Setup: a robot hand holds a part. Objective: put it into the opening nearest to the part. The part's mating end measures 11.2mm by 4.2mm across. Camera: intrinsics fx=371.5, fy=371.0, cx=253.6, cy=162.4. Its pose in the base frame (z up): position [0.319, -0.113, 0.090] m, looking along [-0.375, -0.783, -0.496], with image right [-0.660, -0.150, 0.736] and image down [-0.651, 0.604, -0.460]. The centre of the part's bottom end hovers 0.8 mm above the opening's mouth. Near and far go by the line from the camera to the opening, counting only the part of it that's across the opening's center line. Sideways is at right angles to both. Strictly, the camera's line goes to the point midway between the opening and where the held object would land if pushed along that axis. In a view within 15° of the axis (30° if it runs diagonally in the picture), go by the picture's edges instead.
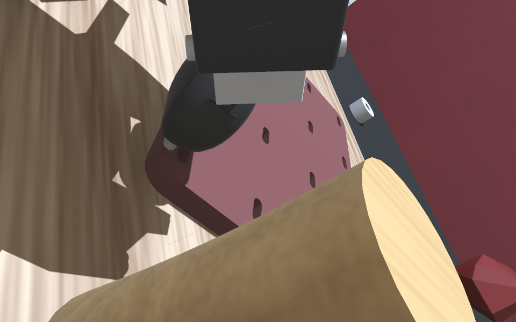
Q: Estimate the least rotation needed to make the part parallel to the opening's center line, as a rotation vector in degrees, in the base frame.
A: [-5, -7, 0]
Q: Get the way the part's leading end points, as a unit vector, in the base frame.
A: [-0.12, 0.08, -0.99]
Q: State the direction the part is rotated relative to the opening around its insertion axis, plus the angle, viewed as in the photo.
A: counterclockwise, 7°
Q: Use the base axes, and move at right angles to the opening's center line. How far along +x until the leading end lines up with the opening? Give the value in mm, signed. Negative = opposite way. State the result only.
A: -6.8
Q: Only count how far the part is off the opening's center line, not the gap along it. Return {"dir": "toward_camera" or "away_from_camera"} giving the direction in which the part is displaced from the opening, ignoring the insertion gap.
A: {"dir": "toward_camera"}
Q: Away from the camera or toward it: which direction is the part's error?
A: Toward the camera.
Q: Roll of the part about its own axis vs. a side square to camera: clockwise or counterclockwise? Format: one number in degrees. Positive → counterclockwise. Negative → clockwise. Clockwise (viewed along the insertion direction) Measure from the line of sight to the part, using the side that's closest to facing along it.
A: +19
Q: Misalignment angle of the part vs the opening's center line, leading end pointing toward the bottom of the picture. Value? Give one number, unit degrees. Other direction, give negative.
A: +8
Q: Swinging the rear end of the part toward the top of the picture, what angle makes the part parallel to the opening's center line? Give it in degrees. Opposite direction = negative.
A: -8
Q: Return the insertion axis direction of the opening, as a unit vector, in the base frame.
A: [0.00, 0.00, -1.00]
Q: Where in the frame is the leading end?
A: (169, 139)
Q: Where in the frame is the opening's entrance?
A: (184, 151)
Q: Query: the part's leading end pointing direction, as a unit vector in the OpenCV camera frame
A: [-0.66, 0.58, 0.47]
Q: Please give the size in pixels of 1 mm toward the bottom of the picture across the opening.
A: 2.9
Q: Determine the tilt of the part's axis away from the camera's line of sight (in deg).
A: 55°
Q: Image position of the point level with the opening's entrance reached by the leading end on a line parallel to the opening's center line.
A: (168, 140)
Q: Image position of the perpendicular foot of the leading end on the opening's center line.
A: (185, 149)
